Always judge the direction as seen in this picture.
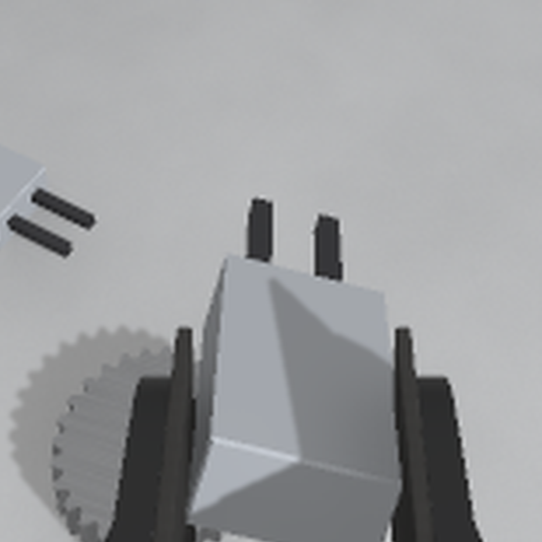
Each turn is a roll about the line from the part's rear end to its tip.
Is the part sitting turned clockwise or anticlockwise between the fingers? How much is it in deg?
16 degrees clockwise
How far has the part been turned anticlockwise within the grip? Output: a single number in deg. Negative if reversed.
-16
